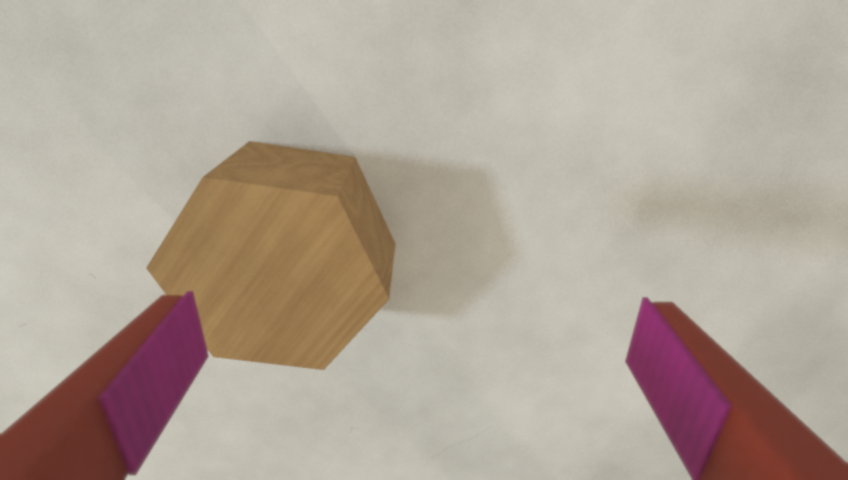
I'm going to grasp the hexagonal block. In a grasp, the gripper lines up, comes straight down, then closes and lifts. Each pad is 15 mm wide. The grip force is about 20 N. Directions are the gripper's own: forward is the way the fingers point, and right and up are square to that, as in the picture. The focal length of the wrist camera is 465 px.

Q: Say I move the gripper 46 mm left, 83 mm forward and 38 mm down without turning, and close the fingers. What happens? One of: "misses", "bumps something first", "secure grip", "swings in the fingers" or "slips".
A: secure grip
